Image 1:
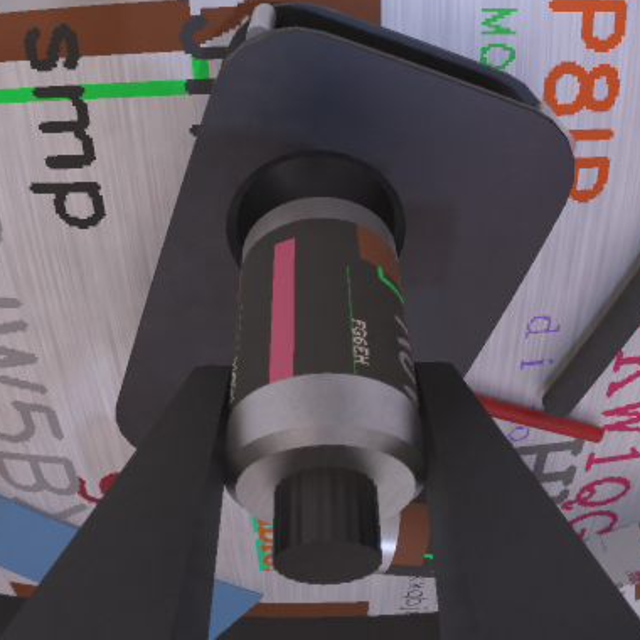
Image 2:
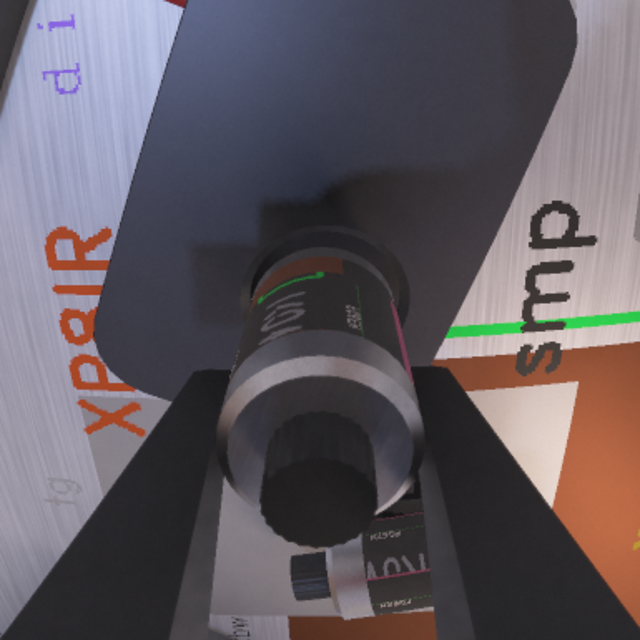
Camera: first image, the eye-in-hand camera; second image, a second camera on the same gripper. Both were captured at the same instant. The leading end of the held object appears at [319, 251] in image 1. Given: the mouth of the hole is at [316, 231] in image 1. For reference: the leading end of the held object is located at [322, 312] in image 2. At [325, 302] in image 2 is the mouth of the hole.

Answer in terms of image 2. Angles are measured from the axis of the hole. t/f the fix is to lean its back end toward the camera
false
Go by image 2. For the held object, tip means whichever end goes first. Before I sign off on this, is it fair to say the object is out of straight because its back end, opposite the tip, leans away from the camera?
No
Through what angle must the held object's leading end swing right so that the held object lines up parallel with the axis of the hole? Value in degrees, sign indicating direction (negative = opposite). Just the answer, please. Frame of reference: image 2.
-1
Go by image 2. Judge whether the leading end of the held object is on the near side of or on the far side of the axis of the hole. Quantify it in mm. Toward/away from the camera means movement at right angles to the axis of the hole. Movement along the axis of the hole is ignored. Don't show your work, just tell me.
near side, 1 mm
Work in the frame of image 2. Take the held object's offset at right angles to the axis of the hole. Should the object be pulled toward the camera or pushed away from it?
pushed
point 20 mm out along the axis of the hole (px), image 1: [316, 287]
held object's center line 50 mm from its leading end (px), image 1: [325, 462]
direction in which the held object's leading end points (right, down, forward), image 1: [0.01, -0.53, 0.85]
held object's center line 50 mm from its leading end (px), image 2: [320, 435]
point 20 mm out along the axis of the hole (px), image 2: [326, 352]
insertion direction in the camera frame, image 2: [0.04, -0.30, 0.95]
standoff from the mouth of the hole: 6 mm
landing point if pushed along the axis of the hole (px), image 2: [322, 298]
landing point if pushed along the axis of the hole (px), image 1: [319, 236]
